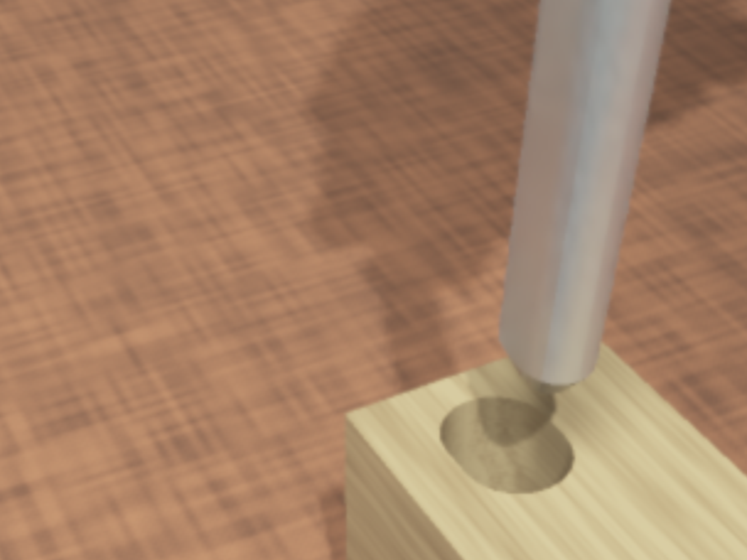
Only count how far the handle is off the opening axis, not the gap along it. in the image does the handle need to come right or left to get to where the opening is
left
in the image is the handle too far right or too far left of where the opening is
too far right
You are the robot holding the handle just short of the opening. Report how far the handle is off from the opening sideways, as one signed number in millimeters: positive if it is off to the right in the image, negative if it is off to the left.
+3.7 mm
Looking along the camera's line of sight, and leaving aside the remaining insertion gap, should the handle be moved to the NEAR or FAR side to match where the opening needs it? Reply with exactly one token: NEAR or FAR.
FAR
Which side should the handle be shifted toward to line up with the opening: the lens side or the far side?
the far side
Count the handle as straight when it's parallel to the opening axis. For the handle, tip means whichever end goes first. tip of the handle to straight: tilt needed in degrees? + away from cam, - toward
-2°
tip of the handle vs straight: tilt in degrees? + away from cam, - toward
+2°
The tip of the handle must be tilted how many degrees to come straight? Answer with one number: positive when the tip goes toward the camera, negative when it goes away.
+2°
